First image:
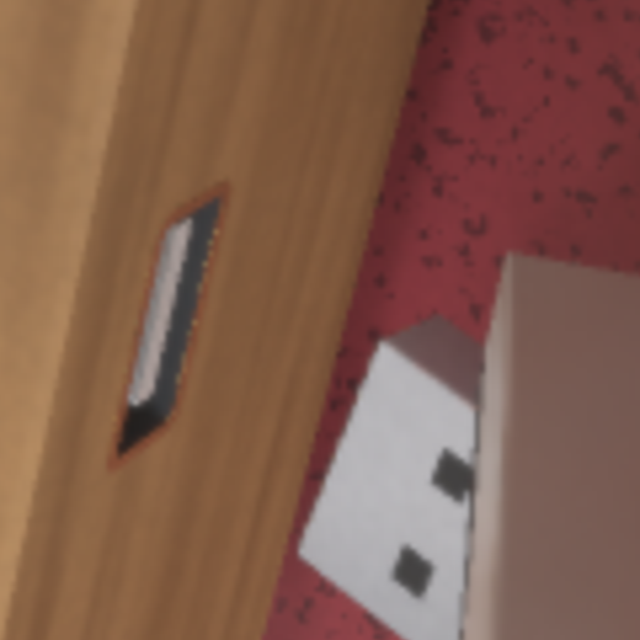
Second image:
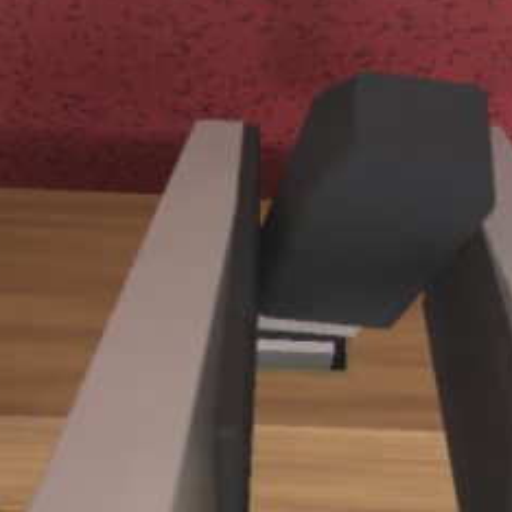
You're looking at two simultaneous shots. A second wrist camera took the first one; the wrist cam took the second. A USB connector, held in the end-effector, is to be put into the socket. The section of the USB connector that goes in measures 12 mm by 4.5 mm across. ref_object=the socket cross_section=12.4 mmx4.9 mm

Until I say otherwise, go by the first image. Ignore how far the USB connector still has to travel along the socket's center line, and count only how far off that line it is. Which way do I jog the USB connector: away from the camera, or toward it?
away
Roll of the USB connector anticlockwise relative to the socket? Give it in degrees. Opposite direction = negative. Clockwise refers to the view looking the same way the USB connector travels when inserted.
-1
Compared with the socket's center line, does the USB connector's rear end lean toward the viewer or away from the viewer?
Toward
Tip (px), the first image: (365, 432)
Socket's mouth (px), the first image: (168, 327)
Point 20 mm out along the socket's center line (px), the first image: (555, 516)
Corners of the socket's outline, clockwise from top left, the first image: (165, 228), (223, 192), (170, 418), (113, 461)
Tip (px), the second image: (304, 312)
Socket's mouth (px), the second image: (296, 350)
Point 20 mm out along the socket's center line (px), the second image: (312, 266)
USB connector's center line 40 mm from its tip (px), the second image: (394, 165)
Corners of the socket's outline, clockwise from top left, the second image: (246, 329), (345, 333), (347, 371), (245, 367)
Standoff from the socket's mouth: 11 mm
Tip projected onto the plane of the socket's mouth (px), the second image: (295, 355)
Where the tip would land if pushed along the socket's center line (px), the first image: (159, 332)
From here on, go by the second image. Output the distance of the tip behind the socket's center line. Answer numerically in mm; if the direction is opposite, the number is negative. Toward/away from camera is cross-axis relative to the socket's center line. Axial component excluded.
-1
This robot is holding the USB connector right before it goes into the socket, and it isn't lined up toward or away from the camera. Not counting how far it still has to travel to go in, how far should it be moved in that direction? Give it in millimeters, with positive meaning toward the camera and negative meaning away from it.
-1 mm
